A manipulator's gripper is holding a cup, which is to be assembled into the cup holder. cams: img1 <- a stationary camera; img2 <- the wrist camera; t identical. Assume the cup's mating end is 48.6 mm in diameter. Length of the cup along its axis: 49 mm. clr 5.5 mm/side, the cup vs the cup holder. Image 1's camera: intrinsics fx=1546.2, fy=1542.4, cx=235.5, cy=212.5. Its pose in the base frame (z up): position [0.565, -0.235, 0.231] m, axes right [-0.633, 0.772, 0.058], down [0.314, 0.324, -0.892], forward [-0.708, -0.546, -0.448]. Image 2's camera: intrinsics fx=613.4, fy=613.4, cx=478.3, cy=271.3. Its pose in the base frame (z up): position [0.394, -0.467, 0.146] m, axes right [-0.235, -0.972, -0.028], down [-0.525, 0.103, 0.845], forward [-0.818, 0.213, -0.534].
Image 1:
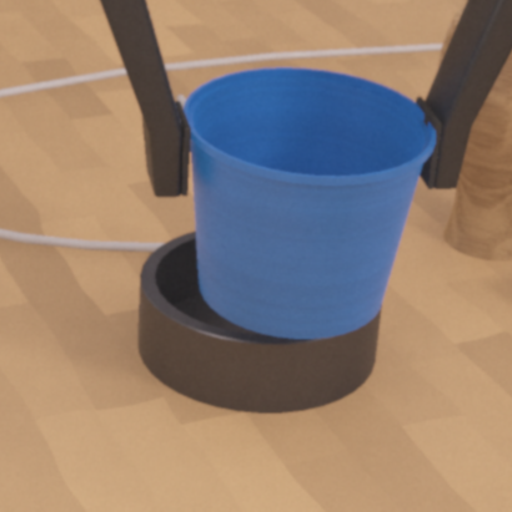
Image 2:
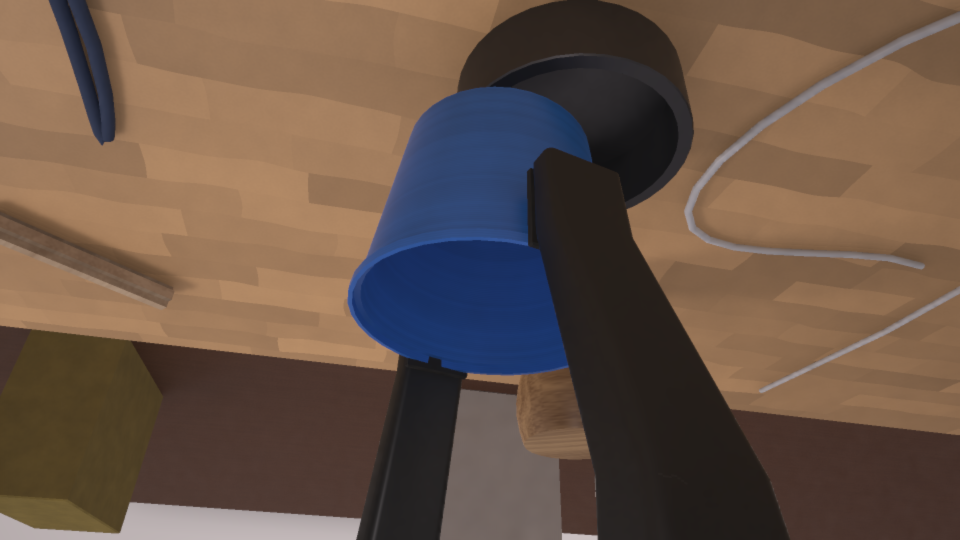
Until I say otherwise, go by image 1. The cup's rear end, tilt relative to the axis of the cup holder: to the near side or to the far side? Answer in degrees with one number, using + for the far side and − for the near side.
-2

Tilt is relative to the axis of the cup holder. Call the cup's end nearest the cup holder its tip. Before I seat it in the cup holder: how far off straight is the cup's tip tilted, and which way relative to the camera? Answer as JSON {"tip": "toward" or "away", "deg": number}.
{"tip": "away", "deg": 2}

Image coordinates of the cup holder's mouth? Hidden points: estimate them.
[261, 279]

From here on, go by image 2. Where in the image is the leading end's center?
[498, 158]

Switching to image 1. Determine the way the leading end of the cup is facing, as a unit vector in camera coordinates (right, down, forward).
[-0.08, 0.87, 0.48]

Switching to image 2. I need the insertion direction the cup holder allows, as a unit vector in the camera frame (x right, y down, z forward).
[0.03, -0.84, 0.53]

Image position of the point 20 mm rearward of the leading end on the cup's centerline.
[494, 216]

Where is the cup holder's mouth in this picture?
[571, 152]

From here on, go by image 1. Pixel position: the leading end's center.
[291, 287]

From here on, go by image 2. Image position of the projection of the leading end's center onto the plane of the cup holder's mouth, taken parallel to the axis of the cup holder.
[498, 131]

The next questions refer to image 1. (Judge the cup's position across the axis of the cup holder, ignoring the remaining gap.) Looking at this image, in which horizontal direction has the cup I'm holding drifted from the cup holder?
To the right.

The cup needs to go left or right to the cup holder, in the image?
Left

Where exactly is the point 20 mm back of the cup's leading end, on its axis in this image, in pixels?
[298, 221]

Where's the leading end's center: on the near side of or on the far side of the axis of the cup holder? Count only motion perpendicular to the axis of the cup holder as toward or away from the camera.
near side

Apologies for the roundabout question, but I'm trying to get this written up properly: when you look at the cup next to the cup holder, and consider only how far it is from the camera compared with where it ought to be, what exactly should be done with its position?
Move it farther from the camera

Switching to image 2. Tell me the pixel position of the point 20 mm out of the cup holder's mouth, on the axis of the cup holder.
[574, 206]

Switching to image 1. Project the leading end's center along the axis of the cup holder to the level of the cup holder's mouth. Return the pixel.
[288, 319]

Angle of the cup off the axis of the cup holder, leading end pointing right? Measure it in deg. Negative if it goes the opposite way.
-1

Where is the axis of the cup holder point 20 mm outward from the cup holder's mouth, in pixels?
[266, 215]

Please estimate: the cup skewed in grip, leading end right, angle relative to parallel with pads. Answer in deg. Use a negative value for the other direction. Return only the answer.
-1

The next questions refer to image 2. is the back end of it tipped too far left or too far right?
left

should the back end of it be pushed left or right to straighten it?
right
